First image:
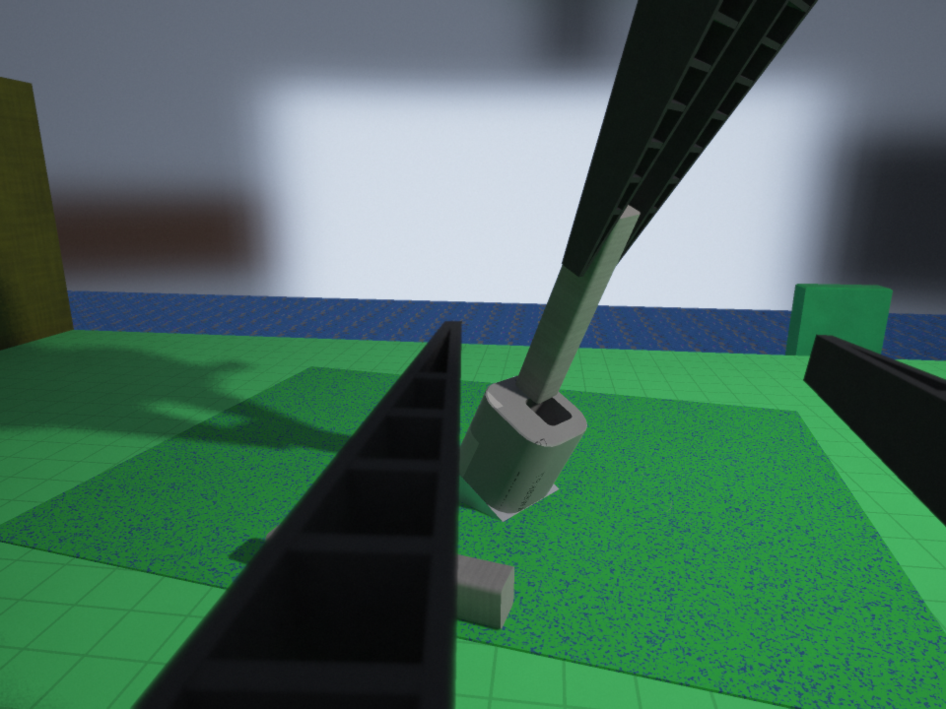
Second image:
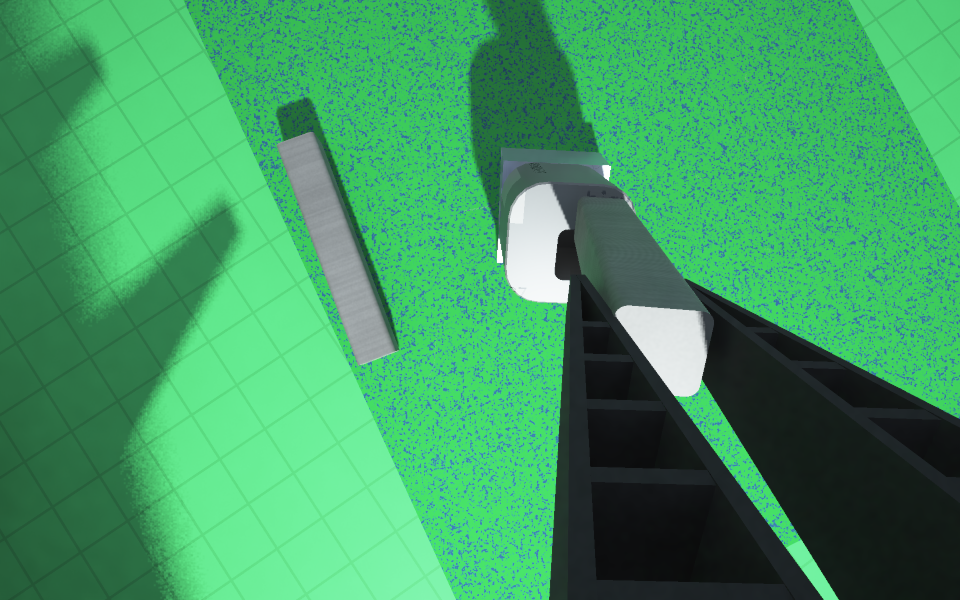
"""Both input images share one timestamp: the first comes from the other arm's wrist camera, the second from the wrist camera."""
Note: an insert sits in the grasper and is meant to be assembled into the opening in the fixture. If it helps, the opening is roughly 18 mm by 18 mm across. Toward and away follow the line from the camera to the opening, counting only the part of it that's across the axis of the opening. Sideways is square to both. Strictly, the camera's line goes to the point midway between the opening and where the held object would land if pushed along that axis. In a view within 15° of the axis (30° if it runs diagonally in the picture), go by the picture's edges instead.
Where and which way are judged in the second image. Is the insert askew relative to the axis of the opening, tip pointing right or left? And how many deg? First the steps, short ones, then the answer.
Tip at [600, 221]
50 mm back along its center line: [621, 269]
If it were straight, that would be at [645, 272]
The difference has a component of 23.9 px left
At about 4.13 px/mm, that's 23.9 / 4.13 = 5.8 mm
Its tail end leans asin(5.8 / 50) = 7° that way, so its tip points right
So: Right, 7 deg
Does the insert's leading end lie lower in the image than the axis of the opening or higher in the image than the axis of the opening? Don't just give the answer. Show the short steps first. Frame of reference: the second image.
Tip at [600, 221], opening at [582, 256]
Gap along the axis ≈ 1.1 mm
Pushed straight in, it lands at [599, 220]
Its miss has a component of 35.1 px up in the image
Scale that way ≈ 2.91 px/mm
Offset = 35.1 / 2.91 = 12.1 mm
So: Higher
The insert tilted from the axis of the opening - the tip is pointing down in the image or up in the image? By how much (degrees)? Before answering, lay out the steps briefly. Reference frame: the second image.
Tip at [600, 221]
50 mm back along its center line: [621, 269]
If it were straight, that would be at [645, 272]
The difference has a component of 2.2 px up in the image
At about 3.95 px/mm, that's 2.2 / 3.95 = 0.6 mm
Its tail end leans asin(0.6 / 50) = 1° that way, so its tip points down in the image
So: Down, 1 deg
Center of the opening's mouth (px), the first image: [548, 409]
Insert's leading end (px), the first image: [536, 388]
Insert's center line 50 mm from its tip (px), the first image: [573, 301]
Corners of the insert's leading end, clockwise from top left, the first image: [513, 383], [535, 373], [559, 393], [537, 404]
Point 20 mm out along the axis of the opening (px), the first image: [567, 375]
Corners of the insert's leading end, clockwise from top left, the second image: [578, 196], [628, 199], [621, 246], [573, 243]
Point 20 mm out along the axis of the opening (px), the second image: [594, 275]
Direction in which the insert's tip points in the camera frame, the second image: [0.11, -0.37, 0.92]
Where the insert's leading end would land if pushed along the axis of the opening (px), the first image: [535, 390]
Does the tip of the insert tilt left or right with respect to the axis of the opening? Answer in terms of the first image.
Right
